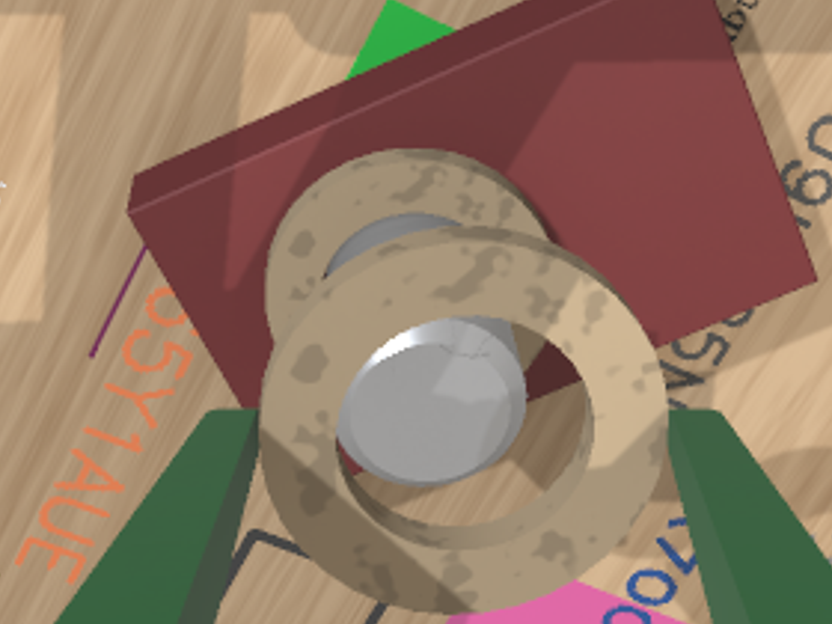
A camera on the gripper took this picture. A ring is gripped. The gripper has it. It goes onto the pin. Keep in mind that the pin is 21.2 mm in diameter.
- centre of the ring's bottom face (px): (460,414)
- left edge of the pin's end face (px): (350,427)
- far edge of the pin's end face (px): (441,480)
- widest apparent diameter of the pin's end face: 161 px
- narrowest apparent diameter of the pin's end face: 137 px
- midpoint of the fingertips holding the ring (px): (463,425)
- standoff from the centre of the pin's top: 26 mm
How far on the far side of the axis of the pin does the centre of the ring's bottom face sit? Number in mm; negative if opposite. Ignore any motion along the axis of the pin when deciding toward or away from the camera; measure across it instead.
-15
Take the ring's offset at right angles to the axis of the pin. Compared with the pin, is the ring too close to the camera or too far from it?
Too close
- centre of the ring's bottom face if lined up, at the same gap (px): (452,558)
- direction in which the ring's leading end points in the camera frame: [-0.10, -0.36, 0.93]
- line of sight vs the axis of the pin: 32°
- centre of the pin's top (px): (430,413)
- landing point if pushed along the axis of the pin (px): (437,282)
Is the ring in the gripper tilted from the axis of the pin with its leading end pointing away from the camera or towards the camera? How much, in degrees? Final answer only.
6° away
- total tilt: 6°
